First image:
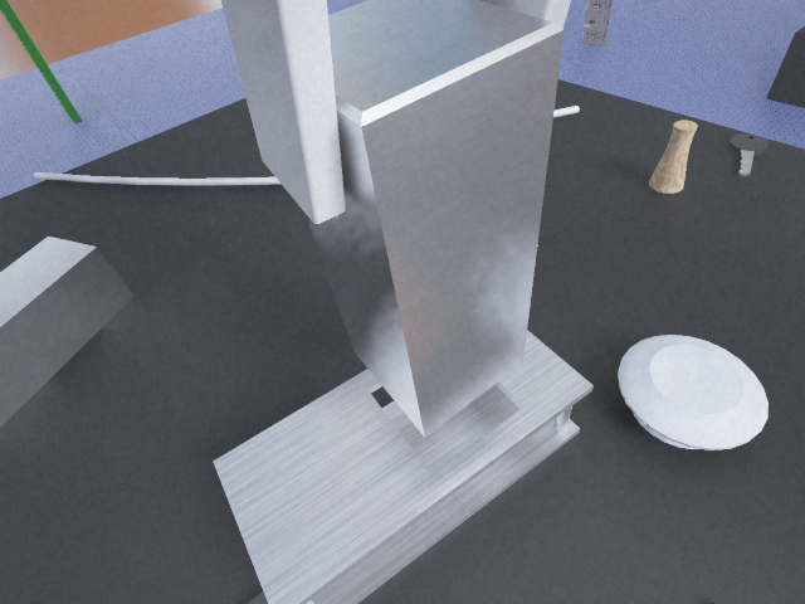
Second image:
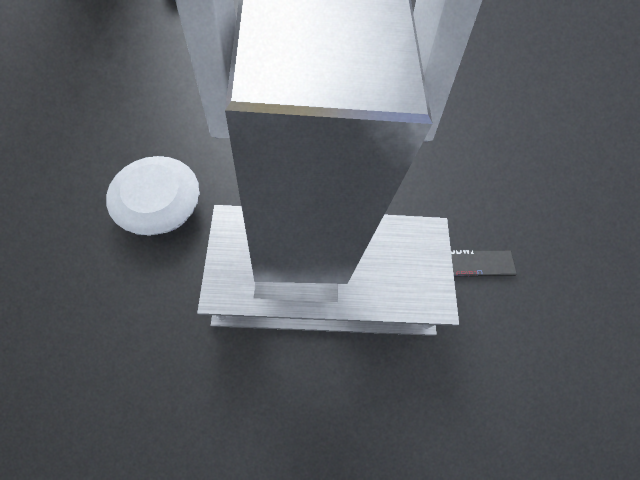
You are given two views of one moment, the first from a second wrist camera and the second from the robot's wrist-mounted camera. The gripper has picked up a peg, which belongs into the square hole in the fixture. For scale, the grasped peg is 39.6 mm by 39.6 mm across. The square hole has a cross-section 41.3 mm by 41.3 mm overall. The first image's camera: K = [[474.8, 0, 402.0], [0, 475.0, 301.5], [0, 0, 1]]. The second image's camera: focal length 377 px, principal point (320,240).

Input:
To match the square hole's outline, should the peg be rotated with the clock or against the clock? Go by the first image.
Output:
with
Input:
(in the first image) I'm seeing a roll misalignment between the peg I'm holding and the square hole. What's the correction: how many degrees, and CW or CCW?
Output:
2° CW
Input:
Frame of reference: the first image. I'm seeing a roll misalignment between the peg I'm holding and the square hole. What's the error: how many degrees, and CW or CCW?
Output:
2° CCW
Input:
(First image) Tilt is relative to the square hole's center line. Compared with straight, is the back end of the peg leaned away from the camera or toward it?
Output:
Toward the camera
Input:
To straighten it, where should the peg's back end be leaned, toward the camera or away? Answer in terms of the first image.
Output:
It should be leaned away from the camera.
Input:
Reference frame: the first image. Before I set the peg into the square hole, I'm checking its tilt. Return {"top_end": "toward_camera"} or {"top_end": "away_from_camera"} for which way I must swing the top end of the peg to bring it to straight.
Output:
{"top_end": "away_from_camera"}
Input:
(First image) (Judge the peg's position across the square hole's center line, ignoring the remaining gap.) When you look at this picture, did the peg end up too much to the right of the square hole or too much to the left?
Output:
left
